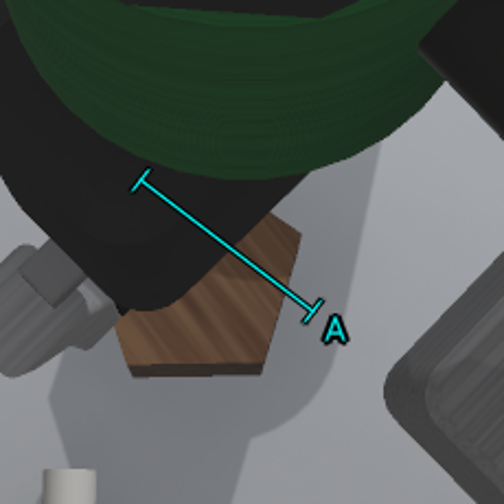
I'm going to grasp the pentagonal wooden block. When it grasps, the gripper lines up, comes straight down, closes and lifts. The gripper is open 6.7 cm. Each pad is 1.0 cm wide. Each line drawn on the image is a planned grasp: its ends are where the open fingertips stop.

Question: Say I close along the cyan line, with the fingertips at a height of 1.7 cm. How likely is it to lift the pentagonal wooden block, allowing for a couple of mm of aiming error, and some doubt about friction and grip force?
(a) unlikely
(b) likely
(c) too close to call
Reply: b
